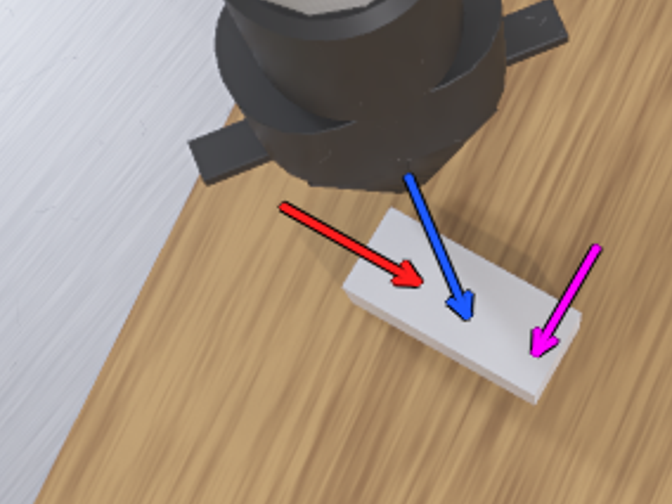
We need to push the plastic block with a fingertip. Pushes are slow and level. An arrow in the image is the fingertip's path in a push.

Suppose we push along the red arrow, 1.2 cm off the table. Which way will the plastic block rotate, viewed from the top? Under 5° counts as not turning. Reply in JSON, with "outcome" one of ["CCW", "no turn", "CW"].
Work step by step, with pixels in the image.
The push goes from (283, 206) to (417, 281).
In the image, it goes mostly right.
The center of mass is at (463, 307).
The push's line passes through the center of mass.
Pushing right, through the center of mass, slides it with almost no turn.
Answer: {"outcome": "no turn"}
